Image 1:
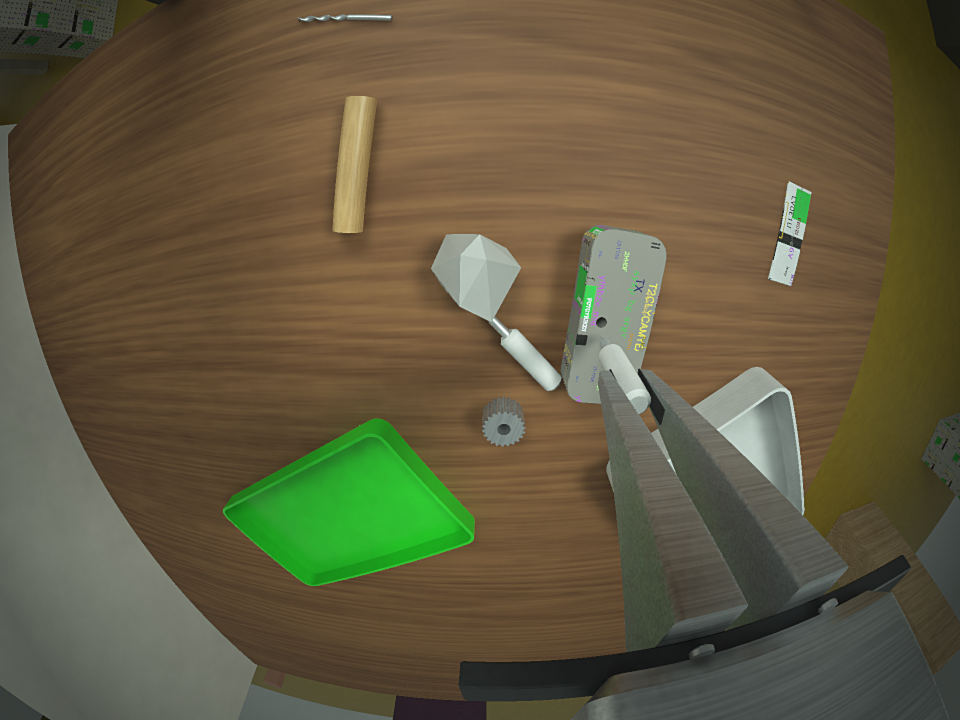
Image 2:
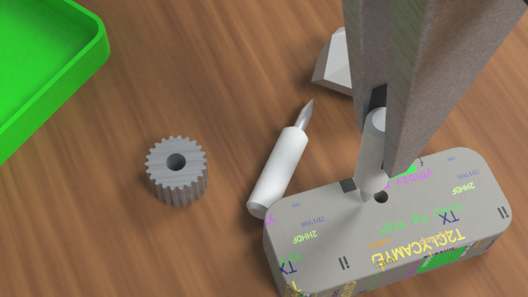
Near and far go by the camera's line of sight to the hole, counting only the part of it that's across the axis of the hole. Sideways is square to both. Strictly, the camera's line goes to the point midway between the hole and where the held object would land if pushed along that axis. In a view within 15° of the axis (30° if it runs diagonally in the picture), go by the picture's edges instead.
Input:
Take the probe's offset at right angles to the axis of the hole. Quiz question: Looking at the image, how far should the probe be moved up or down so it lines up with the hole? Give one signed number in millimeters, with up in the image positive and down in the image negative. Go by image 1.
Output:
+8 mm
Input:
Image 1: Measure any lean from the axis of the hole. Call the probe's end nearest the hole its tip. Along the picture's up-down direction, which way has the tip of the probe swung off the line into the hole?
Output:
Upward
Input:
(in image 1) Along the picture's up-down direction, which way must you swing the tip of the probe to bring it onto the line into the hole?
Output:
Downward
